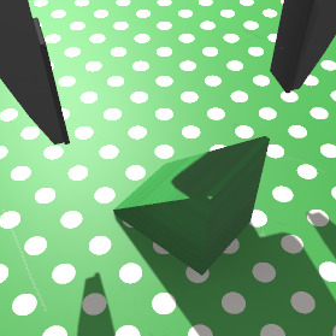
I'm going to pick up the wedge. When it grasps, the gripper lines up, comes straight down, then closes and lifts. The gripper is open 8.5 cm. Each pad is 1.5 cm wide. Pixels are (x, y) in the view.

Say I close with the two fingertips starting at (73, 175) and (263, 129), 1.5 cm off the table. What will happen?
It slips out as the fingers close.
